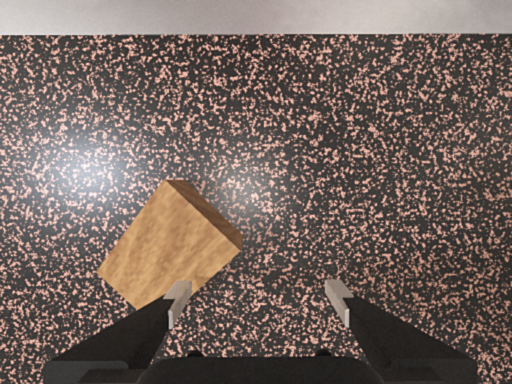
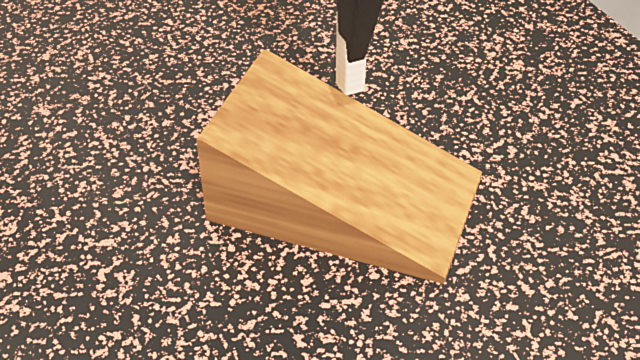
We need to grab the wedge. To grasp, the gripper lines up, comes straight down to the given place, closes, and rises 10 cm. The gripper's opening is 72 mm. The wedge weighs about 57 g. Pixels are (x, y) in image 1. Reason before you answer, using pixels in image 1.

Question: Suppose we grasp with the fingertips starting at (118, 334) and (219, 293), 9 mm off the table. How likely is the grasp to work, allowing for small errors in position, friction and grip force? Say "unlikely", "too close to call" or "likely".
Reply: Way in: clear.
The fingers overlap it by 4 mm from their tips.
They meet a corner or a slope.
That's too steep for friction to hold.
Answer: unlikely
